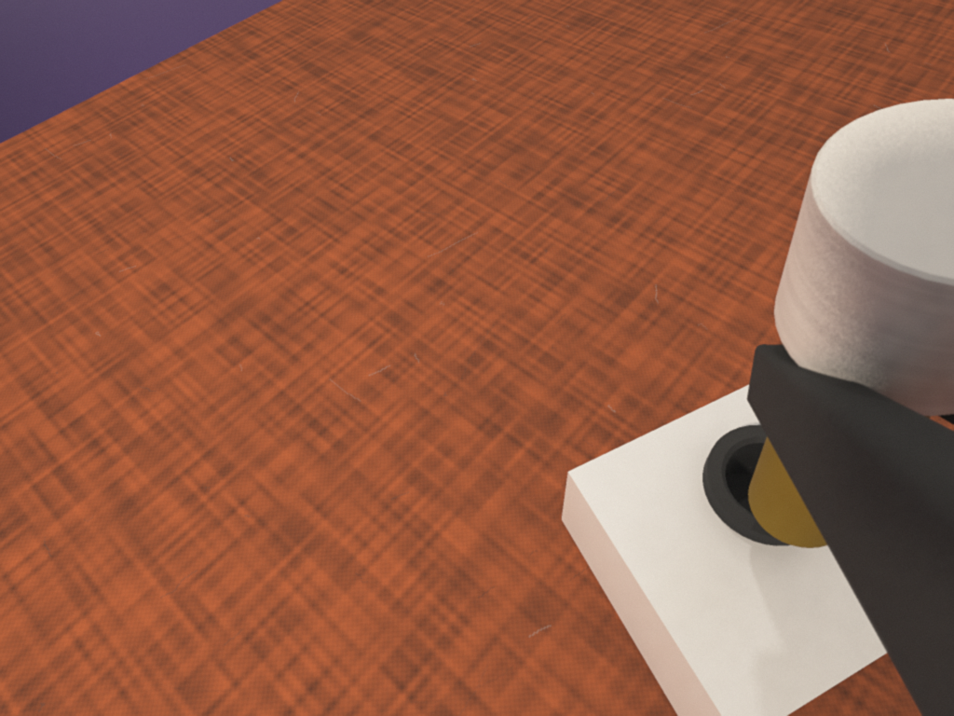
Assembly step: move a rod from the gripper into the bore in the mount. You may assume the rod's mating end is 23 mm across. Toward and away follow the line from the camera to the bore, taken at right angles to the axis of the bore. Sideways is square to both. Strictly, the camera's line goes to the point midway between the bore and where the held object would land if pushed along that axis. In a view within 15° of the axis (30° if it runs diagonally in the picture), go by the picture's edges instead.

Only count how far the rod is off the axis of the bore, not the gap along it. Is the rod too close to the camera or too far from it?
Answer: Too close

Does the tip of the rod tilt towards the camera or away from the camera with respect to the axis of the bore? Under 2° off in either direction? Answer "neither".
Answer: away

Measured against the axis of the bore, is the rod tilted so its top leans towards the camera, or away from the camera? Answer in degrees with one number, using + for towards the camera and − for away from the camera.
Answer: 5

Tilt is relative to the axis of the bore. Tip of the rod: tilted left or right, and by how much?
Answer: Right by 5°

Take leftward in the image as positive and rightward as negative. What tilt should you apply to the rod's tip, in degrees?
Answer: 5°

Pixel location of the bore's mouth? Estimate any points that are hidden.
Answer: (770, 478)

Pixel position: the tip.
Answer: (797, 504)

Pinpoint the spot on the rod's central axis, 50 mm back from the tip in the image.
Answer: (854, 395)

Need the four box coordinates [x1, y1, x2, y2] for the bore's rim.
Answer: [726, 440, 816, 519]

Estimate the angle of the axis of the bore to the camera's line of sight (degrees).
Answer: 32°

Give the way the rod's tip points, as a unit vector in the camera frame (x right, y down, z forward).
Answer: [0.18, 0.58, 0.80]

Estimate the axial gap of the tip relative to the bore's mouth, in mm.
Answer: 14.3 mm

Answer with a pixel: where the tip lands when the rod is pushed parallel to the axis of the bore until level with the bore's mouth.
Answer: (778, 526)

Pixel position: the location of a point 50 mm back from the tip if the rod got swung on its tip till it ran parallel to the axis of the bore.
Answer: (892, 393)
